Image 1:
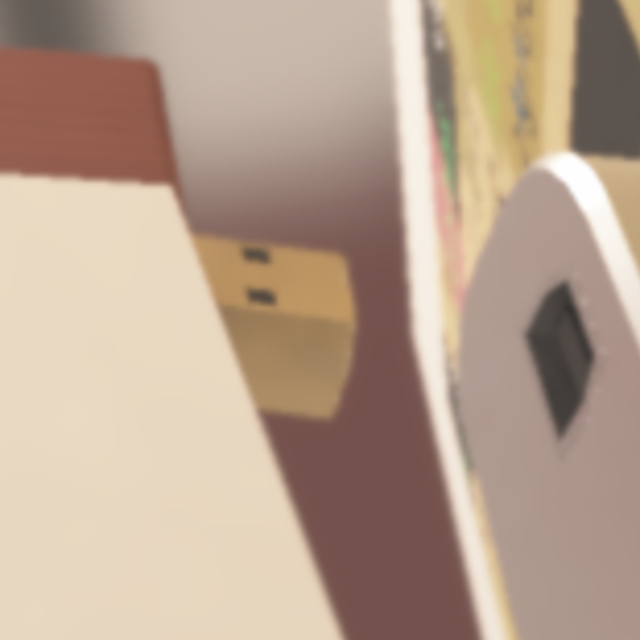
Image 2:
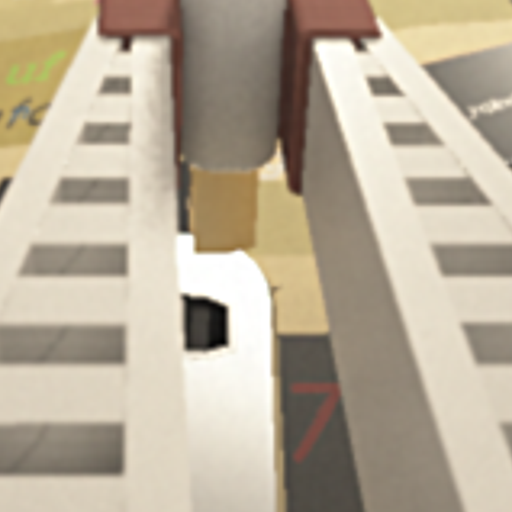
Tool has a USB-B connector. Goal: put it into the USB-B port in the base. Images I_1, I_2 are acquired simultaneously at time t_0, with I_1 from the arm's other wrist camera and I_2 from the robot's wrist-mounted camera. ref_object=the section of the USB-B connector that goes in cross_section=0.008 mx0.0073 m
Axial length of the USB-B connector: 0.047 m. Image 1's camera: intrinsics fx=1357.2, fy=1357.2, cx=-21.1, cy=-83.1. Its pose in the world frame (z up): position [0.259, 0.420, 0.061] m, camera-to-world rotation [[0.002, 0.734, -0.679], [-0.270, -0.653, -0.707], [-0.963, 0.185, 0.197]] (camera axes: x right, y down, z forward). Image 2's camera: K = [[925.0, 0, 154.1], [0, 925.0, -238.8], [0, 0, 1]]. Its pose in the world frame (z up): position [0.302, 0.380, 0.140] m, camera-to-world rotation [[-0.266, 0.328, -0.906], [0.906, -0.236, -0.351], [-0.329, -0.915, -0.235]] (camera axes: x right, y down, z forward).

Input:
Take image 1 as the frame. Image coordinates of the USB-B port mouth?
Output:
[561, 352]
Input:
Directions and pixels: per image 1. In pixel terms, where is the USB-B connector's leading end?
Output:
[337, 329]
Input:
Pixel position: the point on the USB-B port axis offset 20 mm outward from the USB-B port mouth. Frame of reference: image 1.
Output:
[257, 323]
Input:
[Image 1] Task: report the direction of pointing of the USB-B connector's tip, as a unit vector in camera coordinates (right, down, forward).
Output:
[0.99, 0.12, -0.03]
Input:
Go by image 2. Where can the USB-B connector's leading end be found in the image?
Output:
[221, 231]
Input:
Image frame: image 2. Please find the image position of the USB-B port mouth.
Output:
[199, 323]
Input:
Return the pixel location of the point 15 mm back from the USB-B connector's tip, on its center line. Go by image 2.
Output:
[226, 118]
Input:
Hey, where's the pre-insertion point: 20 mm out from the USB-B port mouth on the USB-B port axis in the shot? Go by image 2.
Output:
[204, 189]
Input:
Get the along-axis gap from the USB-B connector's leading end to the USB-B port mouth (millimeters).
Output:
15.6 mm
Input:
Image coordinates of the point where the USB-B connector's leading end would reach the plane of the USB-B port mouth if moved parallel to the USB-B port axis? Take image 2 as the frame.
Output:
[217, 335]
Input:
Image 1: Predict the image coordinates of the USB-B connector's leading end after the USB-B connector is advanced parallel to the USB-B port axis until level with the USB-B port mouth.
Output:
[580, 351]
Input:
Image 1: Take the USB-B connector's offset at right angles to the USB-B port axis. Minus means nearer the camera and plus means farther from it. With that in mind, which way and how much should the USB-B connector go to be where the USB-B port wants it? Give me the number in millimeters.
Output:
+2.7 mm
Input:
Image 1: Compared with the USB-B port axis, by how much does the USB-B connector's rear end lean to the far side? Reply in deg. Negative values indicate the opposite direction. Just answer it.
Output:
2
